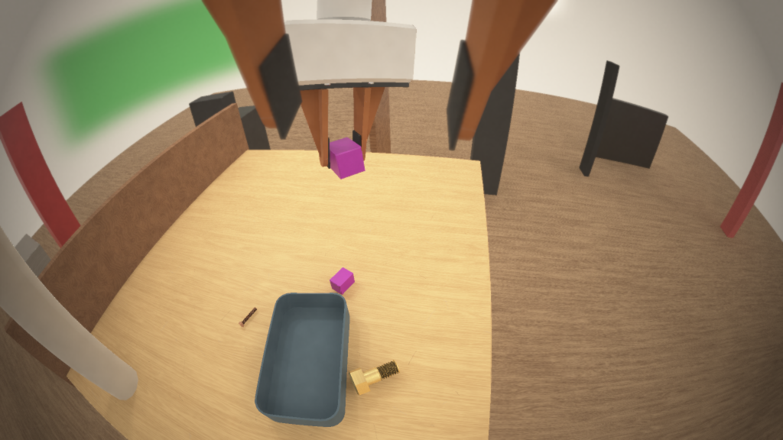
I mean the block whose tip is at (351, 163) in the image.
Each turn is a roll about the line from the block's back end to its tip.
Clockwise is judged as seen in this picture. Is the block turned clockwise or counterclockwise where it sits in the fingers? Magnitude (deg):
11° counterclockwise
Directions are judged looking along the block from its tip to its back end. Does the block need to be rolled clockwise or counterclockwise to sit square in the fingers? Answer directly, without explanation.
Clockwise
